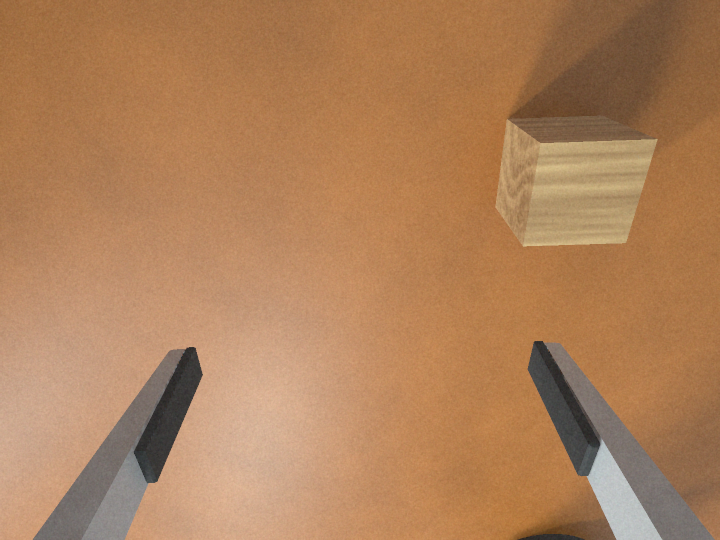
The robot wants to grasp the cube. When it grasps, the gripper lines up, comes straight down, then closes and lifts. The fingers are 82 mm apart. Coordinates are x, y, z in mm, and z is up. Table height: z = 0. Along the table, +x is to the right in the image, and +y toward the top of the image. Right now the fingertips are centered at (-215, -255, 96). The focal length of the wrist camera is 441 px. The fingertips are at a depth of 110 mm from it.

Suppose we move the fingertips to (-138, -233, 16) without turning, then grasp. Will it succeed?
Yes.

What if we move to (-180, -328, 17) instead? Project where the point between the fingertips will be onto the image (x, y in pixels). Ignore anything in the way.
(433, 363)

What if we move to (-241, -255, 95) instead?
(259, 357)

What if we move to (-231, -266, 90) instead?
(303, 376)

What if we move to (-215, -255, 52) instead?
(362, 268)

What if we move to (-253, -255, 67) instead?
(236, 294)

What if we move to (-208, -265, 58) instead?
(382, 304)

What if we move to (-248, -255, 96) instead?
(229, 357)

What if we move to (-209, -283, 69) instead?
(380, 367)
